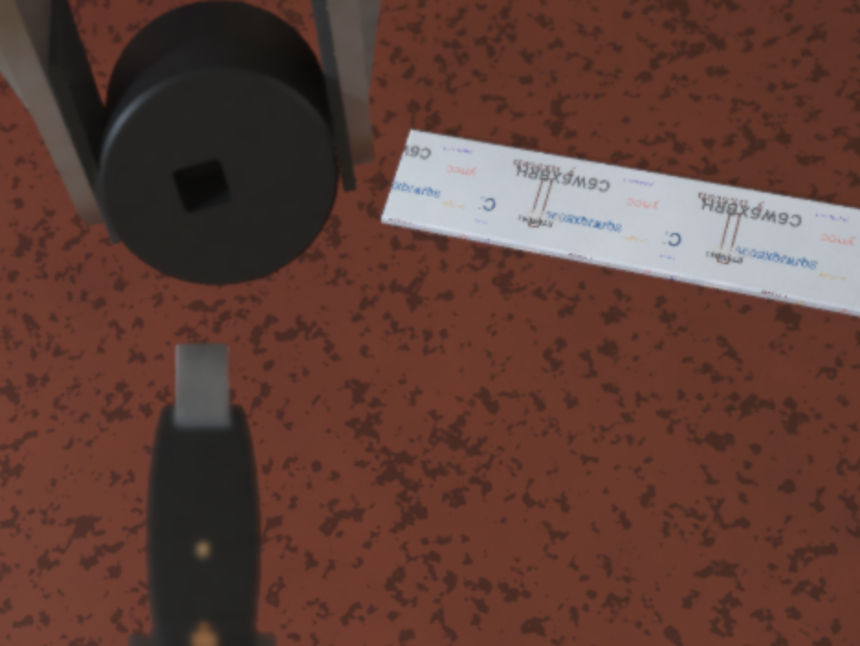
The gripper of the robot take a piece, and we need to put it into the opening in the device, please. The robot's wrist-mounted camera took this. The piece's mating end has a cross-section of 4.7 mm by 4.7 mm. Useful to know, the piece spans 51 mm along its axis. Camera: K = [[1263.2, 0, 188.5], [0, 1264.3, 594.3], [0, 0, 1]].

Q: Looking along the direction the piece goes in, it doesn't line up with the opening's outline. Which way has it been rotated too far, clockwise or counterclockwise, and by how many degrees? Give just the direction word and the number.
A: clockwise 17

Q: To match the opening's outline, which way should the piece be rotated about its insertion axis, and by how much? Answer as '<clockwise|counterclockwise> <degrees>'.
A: counterclockwise 17

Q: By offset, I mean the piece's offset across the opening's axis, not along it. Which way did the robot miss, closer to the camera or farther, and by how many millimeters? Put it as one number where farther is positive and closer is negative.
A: +1.4 mm
